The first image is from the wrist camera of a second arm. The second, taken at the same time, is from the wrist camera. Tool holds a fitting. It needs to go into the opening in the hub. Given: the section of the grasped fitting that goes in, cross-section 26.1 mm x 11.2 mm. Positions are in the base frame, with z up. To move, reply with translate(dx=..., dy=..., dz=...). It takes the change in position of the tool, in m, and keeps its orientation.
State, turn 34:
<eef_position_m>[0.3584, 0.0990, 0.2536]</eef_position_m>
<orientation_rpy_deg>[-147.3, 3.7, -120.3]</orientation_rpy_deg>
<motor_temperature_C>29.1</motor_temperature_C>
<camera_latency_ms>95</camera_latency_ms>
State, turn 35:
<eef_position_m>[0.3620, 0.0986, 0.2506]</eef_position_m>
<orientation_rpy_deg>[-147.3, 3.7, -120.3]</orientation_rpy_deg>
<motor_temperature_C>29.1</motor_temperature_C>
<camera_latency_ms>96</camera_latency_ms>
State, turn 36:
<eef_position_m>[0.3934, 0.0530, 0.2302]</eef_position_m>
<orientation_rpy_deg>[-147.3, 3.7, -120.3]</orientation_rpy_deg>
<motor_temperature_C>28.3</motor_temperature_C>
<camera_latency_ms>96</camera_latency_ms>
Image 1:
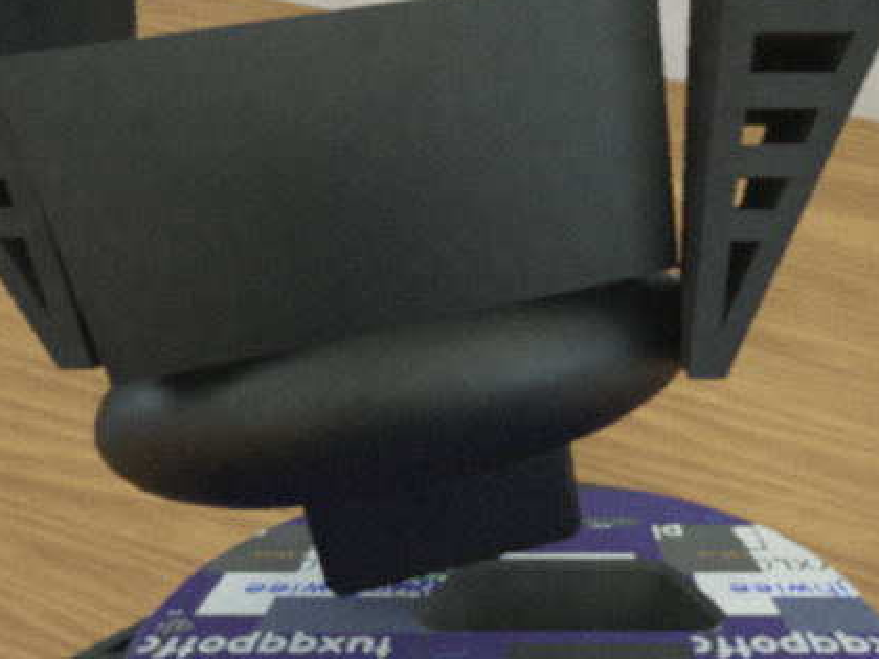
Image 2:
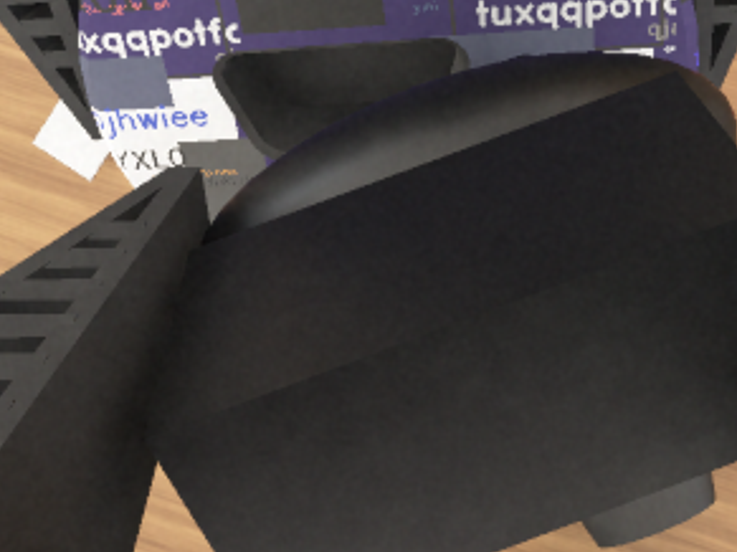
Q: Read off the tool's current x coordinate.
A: 0.3934 m
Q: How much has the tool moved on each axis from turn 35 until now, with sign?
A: [0.0314, -0.0456, -0.0204]
